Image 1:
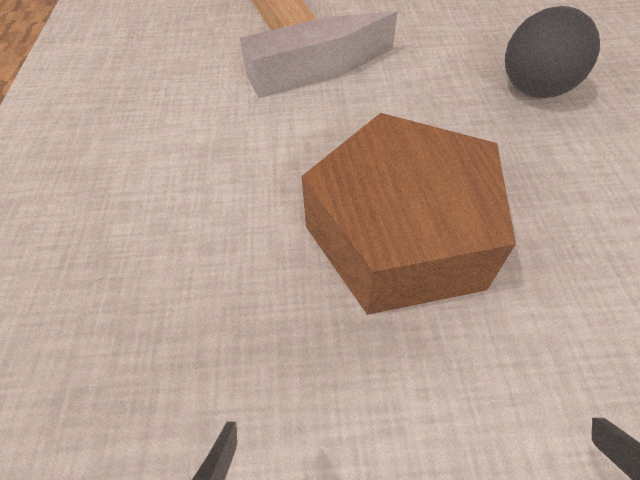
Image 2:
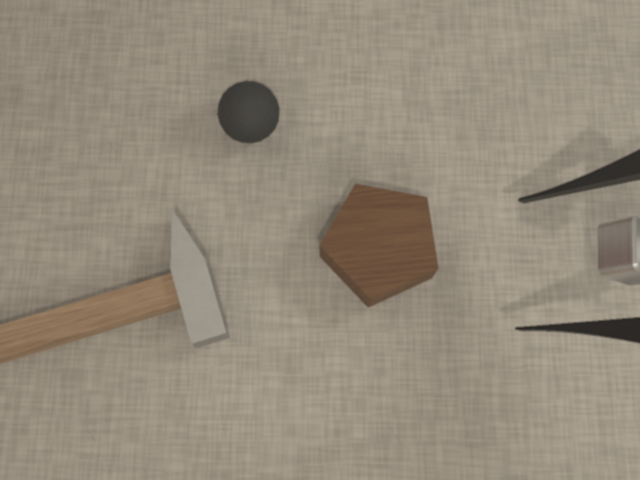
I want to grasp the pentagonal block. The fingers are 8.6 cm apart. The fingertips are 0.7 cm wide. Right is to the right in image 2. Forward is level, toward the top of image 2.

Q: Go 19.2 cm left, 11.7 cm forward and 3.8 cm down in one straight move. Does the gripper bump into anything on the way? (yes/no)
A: yes
